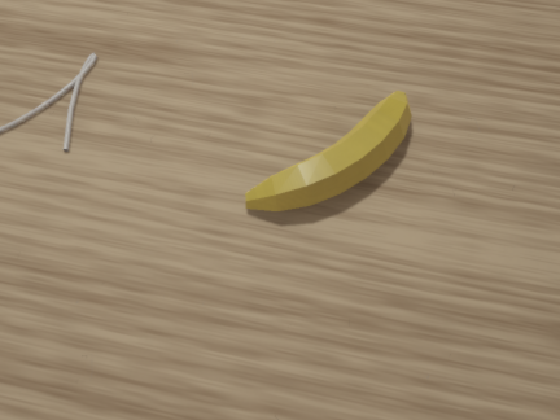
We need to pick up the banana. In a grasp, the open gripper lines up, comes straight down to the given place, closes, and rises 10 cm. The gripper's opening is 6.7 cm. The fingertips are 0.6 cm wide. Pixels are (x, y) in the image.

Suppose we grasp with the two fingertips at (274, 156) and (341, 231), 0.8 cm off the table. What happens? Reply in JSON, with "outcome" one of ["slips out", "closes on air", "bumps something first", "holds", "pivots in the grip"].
{"outcome": "holds"}
